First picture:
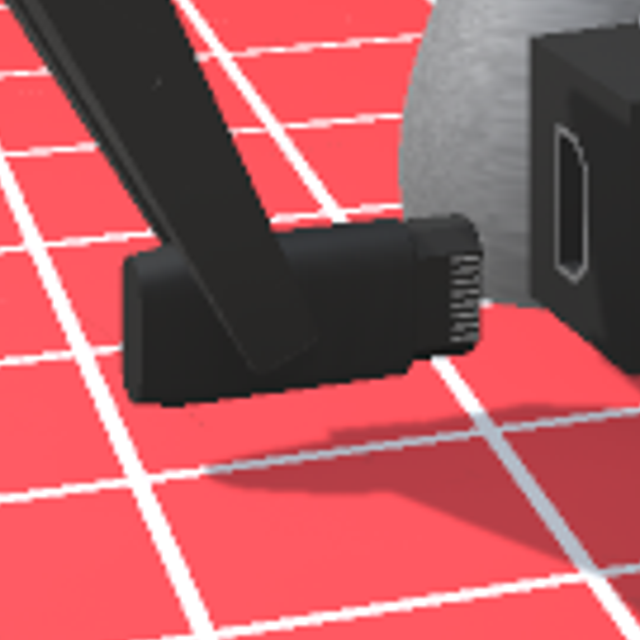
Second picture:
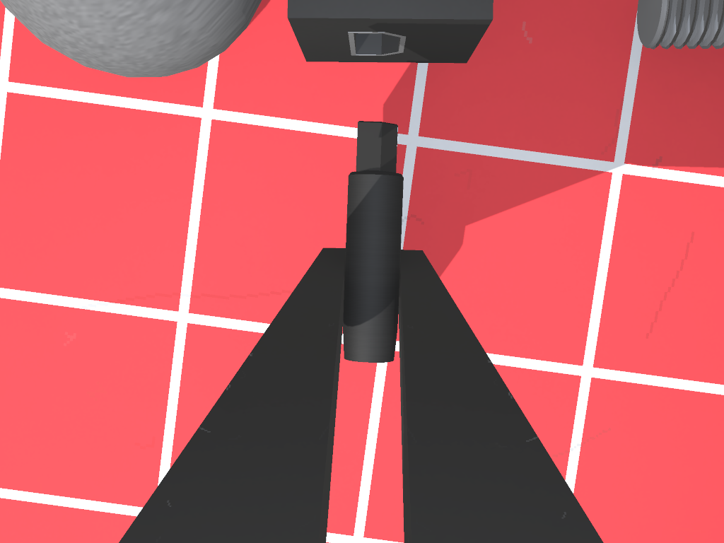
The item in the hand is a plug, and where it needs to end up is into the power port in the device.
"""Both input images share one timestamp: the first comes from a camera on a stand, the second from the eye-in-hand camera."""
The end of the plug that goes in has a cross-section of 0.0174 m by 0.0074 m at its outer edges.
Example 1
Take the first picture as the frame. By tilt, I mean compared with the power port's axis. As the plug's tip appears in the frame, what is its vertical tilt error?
Tip tilted down
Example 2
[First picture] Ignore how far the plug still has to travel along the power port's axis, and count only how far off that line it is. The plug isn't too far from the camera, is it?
Yes, it is.
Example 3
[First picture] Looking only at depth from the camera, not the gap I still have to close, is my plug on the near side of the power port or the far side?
It's on the far side.
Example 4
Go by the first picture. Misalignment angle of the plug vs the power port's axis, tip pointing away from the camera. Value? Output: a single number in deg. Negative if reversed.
-1
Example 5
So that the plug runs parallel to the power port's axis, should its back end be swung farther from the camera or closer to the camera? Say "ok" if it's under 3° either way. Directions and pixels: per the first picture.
ok
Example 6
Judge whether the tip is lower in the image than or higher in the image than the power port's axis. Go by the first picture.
Lower
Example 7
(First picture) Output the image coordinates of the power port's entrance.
[571, 207]
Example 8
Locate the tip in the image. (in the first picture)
[472, 286]
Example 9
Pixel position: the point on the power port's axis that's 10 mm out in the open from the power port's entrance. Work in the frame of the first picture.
[499, 218]
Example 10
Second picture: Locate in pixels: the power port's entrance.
[377, 44]
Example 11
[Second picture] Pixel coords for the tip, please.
[377, 128]
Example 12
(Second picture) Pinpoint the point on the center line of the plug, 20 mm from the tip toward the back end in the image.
[373, 232]
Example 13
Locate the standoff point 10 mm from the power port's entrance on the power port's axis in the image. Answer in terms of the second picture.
[376, 100]
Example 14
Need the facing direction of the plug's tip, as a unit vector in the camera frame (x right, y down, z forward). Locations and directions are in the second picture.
[0.04, -1.00, -0.04]
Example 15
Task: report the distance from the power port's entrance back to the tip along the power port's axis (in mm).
14.0
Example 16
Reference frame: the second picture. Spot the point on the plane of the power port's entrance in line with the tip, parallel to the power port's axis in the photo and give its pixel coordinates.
[378, 53]
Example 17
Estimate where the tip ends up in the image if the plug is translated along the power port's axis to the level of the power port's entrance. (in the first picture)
[573, 269]
